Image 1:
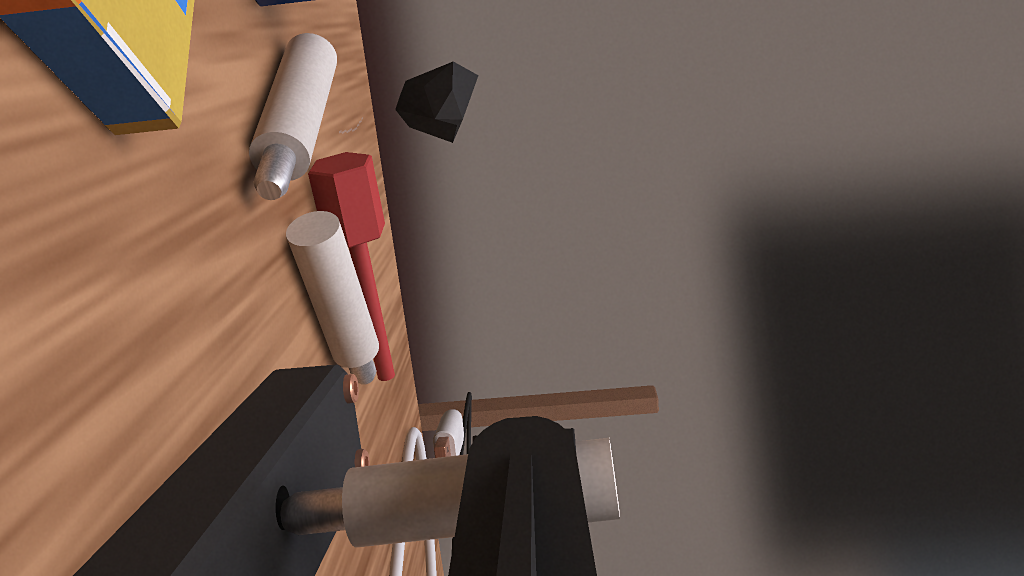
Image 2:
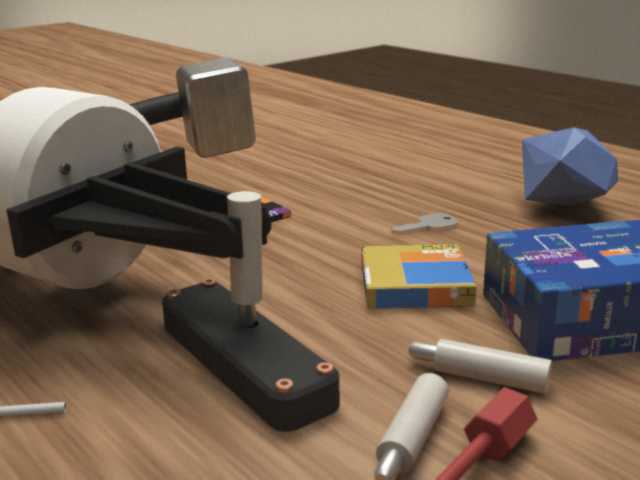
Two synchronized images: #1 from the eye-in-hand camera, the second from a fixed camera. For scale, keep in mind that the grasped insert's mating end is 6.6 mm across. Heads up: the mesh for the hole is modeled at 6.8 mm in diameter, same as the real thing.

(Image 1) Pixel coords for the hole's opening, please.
[283, 507]
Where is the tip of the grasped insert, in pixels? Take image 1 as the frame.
[286, 514]
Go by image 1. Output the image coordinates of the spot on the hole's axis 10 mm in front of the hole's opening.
[345, 503]
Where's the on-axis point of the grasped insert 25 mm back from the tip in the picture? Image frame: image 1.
[442, 497]
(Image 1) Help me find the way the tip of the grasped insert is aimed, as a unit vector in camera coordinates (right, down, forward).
[-0.99, 0.14, 0.10]
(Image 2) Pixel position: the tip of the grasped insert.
[247, 324]
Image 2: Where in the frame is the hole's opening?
[250, 323]
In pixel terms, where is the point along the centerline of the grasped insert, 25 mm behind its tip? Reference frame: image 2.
[246, 264]
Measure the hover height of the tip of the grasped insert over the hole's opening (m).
0.0003
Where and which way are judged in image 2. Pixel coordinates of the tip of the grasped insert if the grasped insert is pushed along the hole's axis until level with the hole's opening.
[247, 324]
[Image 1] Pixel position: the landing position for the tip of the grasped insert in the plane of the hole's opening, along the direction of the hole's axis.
[284, 515]
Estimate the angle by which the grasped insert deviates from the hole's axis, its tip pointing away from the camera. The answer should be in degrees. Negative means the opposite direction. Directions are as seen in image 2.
-2
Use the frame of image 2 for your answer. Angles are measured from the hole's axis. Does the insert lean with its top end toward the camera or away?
away
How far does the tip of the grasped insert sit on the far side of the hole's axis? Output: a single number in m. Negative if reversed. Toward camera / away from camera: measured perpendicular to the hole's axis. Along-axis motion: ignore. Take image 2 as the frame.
-0.0007
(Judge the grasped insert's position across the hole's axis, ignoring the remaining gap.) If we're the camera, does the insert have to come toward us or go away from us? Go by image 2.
away from us
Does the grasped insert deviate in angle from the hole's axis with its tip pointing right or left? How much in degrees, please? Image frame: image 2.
2 deg left
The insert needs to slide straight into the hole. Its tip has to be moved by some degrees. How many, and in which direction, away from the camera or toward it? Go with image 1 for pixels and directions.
2 degrees, toward the camera.
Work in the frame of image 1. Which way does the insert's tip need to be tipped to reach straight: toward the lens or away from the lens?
Toward the lens, by 2°.
